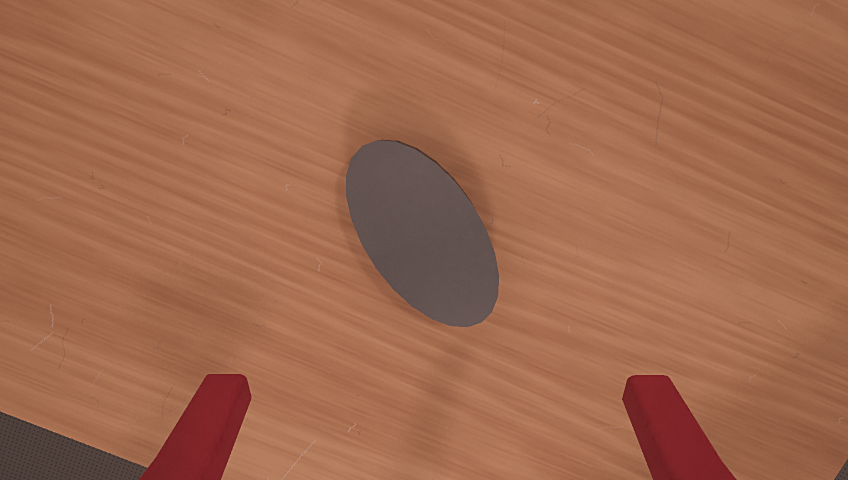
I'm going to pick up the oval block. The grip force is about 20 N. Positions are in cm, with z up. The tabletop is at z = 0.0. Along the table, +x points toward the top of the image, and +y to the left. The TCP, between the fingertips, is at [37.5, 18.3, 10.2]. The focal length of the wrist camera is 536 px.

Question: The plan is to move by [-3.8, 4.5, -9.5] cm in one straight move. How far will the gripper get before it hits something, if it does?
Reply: All the way

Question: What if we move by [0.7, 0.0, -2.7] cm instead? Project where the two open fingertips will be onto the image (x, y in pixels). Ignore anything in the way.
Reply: [280, 322] and [593, 322]
